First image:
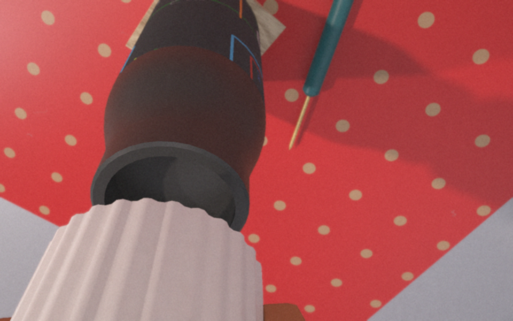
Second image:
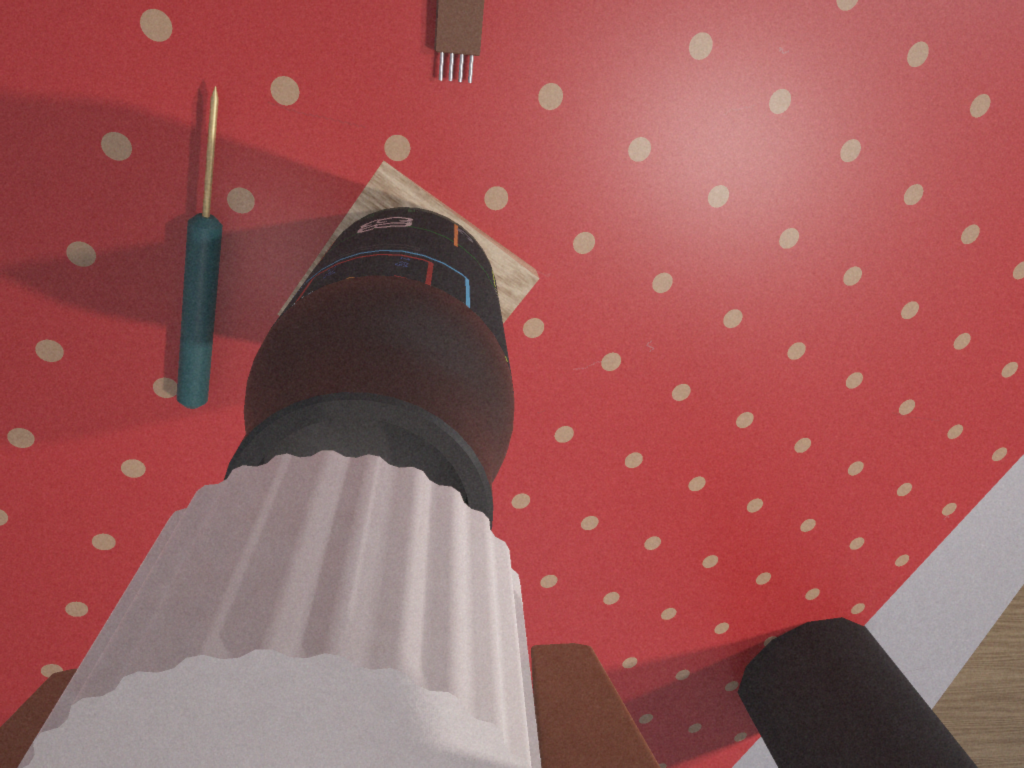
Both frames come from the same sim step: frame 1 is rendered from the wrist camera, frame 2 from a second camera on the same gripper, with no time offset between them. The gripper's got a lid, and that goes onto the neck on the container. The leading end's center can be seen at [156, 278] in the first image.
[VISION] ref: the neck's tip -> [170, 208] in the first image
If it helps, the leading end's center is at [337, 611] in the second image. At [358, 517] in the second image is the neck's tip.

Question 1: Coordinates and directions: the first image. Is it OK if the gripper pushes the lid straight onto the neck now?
Yes. It's lined up and straight, so push it straight on.
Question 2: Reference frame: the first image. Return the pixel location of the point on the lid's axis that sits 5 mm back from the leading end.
[152, 298]
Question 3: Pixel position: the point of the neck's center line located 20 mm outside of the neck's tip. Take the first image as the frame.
[157, 274]
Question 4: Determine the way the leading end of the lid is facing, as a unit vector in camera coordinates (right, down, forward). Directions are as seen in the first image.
[-0.01, -0.58, 0.81]
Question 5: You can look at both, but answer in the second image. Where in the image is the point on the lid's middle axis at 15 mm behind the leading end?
[315, 713]
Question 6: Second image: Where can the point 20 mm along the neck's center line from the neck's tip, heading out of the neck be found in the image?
[337, 609]
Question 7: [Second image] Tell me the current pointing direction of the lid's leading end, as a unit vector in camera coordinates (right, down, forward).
[-0.07, -0.41, 0.91]
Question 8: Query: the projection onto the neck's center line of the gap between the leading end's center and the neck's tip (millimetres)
21
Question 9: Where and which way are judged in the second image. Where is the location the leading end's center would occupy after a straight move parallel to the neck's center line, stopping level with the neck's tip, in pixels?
[359, 516]
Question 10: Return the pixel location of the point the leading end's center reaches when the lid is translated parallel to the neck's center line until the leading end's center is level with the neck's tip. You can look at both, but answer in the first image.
[170, 208]
